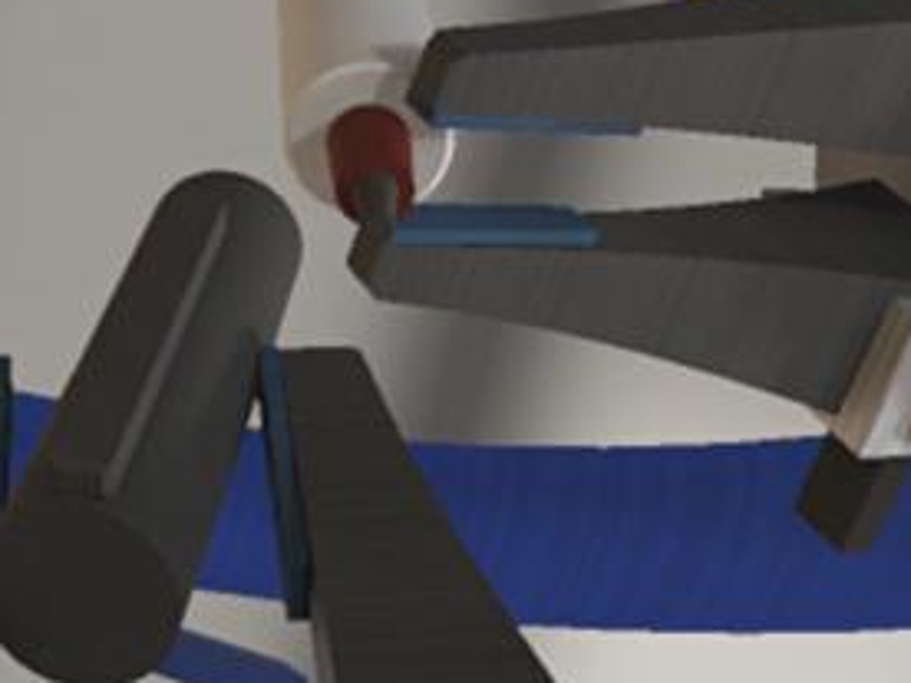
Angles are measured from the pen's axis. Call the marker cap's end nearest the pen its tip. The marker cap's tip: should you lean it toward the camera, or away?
toward

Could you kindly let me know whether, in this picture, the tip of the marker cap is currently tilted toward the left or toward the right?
The tip is tilted toward the right.

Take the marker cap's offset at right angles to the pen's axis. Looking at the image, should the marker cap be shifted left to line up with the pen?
No
